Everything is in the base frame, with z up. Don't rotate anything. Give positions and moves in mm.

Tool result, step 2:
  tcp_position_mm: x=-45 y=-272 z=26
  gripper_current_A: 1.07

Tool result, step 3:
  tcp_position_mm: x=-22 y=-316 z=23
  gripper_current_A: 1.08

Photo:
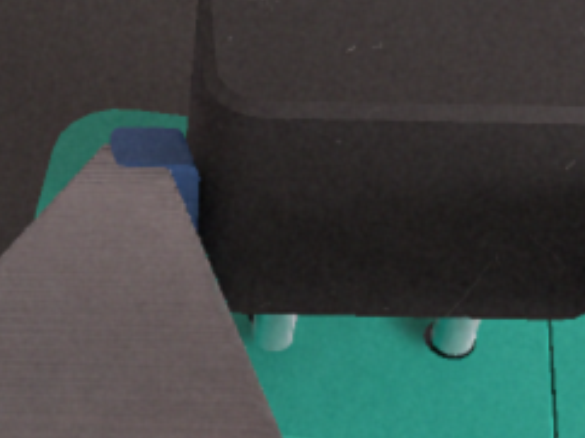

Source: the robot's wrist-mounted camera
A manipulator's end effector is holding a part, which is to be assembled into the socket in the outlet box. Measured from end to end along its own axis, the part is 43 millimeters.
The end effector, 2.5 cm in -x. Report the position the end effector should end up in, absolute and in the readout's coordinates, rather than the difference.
x=-47 y=-316 z=23
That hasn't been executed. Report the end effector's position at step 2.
x=-45 y=-272 z=26
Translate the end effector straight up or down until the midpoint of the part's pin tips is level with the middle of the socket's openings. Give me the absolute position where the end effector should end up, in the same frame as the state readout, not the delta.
x=-22 y=-316 z=22
